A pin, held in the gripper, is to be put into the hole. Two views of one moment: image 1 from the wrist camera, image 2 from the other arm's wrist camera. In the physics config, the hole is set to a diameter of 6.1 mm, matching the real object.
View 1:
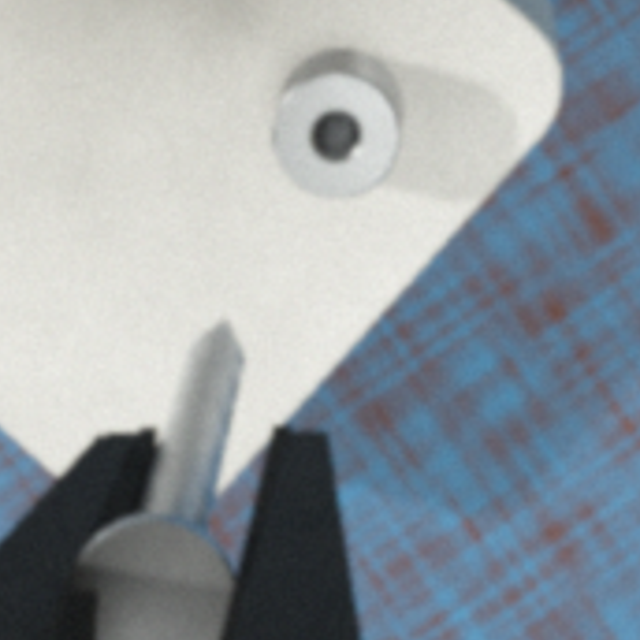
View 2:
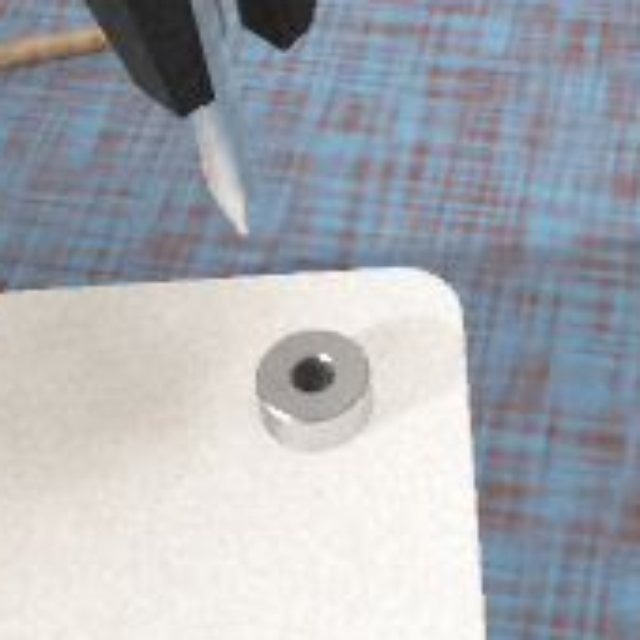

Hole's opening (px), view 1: [336, 136]
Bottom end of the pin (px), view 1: [225, 321]
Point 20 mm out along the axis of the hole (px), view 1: [322, 213]
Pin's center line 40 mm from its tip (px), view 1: [164, 554]
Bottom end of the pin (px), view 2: [244, 233]
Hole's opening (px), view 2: [312, 373]
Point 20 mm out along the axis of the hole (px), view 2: [298, 283]
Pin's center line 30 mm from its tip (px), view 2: [200, 38]
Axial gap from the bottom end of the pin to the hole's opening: 38.7 mm
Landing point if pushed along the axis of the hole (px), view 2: [277, 416]
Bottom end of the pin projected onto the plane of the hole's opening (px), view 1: [270, 152]

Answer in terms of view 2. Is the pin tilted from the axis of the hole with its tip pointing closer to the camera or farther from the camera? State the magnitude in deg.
Closer, 5°

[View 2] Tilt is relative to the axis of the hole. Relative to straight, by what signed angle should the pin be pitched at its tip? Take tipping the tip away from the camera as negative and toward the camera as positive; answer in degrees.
-5°

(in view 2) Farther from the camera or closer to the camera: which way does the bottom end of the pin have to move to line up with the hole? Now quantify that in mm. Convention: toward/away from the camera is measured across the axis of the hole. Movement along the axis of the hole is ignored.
Farther, 6.2 mm

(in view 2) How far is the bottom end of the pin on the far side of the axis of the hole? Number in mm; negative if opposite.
-6.2

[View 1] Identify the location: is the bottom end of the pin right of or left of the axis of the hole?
Left

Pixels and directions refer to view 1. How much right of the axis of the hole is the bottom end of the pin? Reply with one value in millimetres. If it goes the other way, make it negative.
-7.6
